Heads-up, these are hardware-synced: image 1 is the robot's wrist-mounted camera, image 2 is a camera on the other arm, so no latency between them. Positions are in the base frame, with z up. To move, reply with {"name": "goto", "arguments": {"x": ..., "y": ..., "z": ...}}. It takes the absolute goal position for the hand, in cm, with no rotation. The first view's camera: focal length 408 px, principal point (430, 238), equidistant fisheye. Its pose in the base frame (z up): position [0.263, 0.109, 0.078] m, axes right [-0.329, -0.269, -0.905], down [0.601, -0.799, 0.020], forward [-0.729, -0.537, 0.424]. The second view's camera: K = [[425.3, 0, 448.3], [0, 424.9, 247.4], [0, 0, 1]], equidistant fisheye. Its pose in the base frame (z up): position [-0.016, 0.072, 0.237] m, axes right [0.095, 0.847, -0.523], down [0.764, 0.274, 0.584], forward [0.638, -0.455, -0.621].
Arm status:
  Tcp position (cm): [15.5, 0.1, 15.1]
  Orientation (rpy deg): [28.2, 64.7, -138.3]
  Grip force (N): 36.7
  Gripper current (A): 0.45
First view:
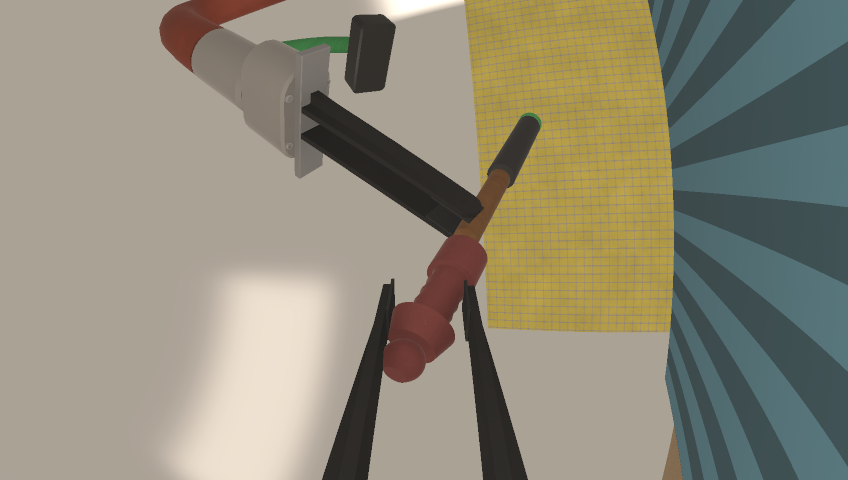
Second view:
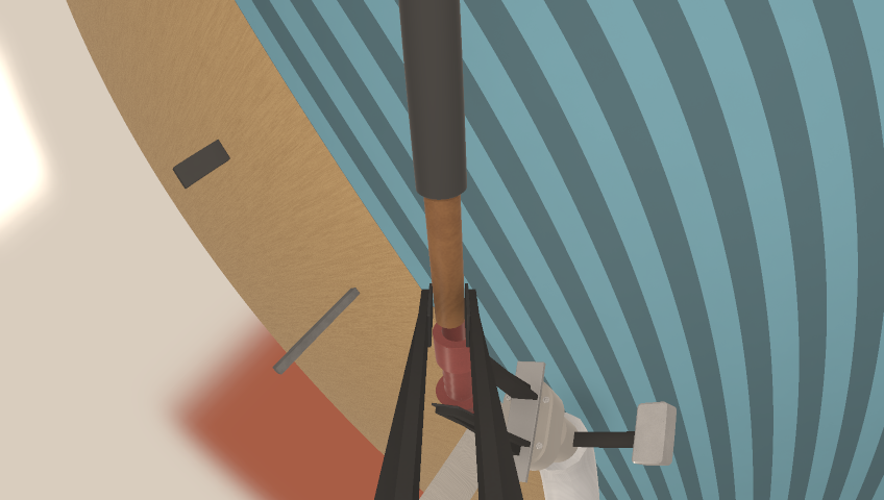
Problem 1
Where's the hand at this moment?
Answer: [15.5, 0.1, 15.1]
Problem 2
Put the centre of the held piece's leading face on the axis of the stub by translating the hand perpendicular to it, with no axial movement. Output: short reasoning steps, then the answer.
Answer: Now at [15.5, 0.1, 15.1]
Move by [0.0, 0.0, 0.4]
x: 15.5 + 0.0 = 15.5
y: 0.1 + 0.0 = 0.1
z: 15.1 + 0.4 = 15.5
So: {"name": "goto", "arguments": {"x": 15.5, "y": 0.1, "z": 15.5}}
